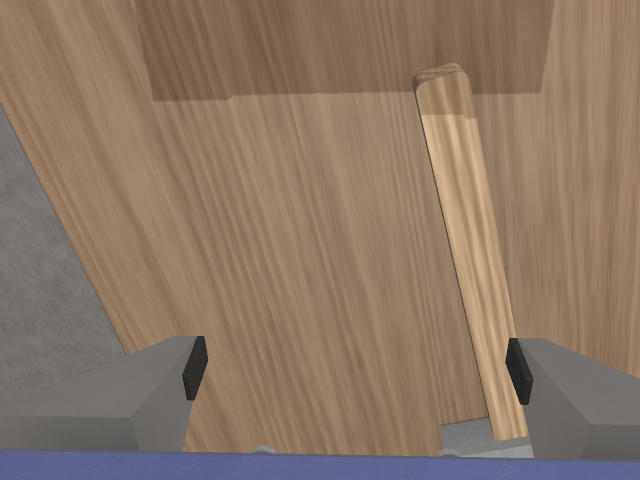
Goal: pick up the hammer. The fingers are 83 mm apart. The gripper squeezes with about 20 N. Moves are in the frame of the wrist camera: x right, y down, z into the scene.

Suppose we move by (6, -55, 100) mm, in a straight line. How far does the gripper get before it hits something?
All the way

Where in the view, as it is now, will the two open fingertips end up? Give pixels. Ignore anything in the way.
(263, 186) and (444, 184)

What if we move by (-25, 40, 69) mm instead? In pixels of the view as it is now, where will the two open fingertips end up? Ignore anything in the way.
(180, 413) and (385, 416)

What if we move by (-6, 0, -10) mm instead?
(177, 355) and (497, 357)

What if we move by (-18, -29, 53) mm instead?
(187, 243) and (407, 242)

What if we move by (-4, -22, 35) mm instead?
(216, 263) and (459, 263)
